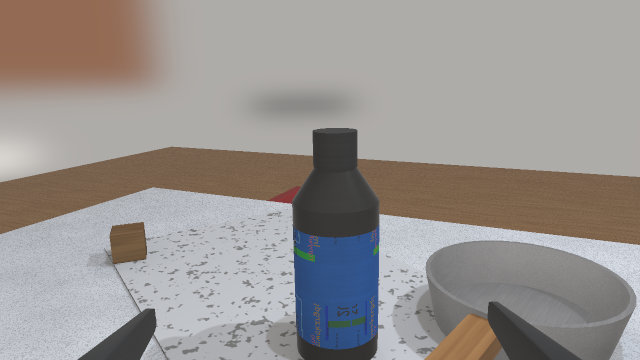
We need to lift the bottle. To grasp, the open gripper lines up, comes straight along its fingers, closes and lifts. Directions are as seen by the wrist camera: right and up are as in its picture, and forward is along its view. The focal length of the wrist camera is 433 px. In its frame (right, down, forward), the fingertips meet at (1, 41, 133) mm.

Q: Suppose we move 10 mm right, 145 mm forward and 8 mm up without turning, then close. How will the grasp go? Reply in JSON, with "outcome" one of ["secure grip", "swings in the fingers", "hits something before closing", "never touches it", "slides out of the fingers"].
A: {"outcome": "secure grip"}

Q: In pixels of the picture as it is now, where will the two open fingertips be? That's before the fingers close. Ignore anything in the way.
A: (256, 233) and (415, 230)

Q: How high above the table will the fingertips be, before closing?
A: 85 mm

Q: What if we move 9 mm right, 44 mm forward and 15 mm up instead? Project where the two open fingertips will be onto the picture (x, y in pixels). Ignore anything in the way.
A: (219, 247) and (468, 242)

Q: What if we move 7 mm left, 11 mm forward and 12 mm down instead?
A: (147, 342) and (454, 336)

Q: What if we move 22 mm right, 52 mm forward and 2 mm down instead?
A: (253, 283) and (492, 278)

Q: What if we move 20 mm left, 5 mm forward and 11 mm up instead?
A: (99, 277) and (418, 270)
